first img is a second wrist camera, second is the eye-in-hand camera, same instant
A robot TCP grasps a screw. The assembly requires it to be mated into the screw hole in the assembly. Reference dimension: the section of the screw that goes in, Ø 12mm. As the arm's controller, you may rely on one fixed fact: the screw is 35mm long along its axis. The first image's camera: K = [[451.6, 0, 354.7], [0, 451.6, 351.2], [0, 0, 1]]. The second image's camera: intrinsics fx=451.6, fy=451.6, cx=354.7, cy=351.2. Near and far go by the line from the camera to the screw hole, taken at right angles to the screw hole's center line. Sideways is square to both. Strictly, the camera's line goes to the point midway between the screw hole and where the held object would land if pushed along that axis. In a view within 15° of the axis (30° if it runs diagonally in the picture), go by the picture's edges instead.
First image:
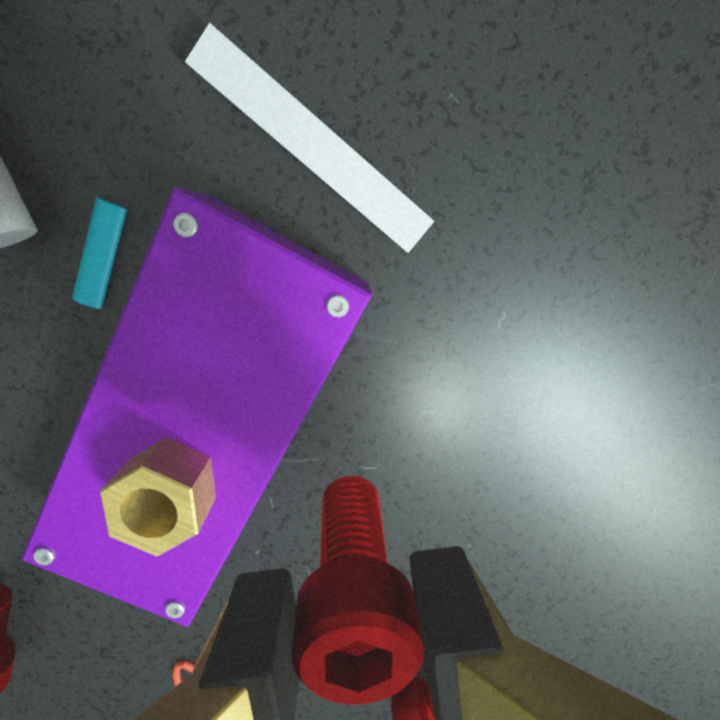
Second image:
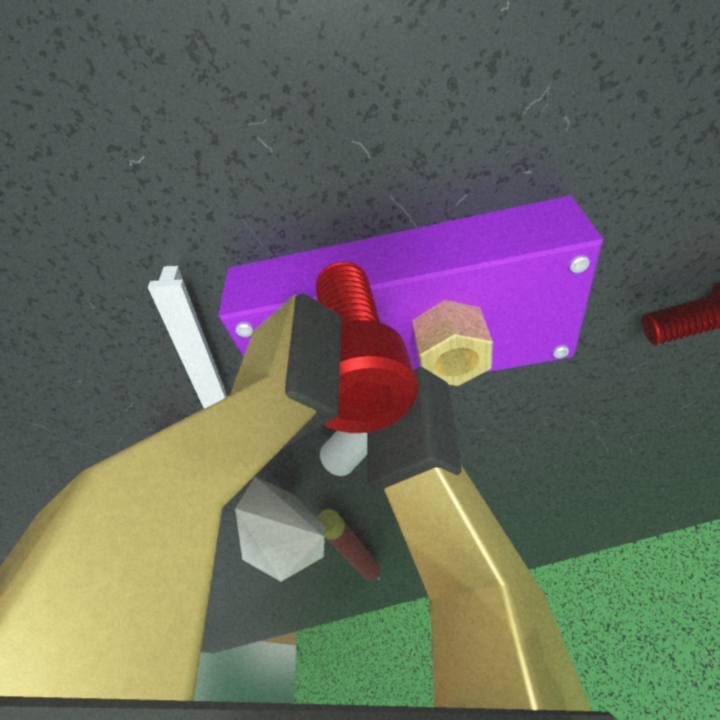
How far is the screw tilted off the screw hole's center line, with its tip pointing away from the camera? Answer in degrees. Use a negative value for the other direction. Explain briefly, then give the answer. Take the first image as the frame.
Tip at x=350, y=497
30 mm back along its center line: x=356, y=633
If it were straight, that would be at x=350, y=616
The difference has a component of 15.7 px further from the camera
At about 5.66 px/mm, that's 15.7 / 5.66 = 2.8 mm
Its back end leans asin(2.8 / 30) = 5° that way, so its tip points nearer to the camera
Answer: -5
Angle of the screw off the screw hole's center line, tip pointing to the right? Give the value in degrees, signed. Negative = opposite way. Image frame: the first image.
-4
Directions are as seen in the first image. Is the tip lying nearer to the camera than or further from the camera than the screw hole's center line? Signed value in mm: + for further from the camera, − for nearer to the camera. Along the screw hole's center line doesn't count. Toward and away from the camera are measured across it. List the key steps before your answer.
The first image: tip at x=350, y=497, screw hole at x=148, y=513
The second image: tip at x=341, y=283, screw hole at x=456, y=362
Let g be the gap along the axis, d the offset away from the first image's camera, and s the offset to the right in the first image
s ≈ 38.6 mm
In the first image it looks -21.2 mm out along the axis: 0.66 g + 0.73 d - 0.2 s = -21.2
In the second image it looks -19.2 mm across the axis (right is positive): 1.0 d = -19.2
Solving: g = 0.8 mm, d = -19.2 mm
Answer: -19.2
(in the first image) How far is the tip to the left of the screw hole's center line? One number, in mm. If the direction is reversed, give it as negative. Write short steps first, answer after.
Tip at x=350, y=497, screw hole at x=148, y=513
Gap along the axis ≈ 0.8 mm
Pushed straight in, it lands at x=350, y=495
Its miss has a component of 183.3 px to the right
Scale that way ≈ 4.74 px/mm
Offset = 183.3 / 4.74 = 38.7 mm
Answer: -38.7
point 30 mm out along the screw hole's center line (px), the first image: x=61, y=637
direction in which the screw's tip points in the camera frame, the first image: [-0.04, -0.37, 0.93]
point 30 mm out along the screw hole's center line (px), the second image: x=484, y=461
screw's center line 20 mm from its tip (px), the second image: x=353, y=343
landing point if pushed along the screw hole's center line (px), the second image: x=341, y=281
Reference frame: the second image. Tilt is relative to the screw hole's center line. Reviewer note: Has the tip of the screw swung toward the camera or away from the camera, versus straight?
The tip has swung 5° away from the camera.
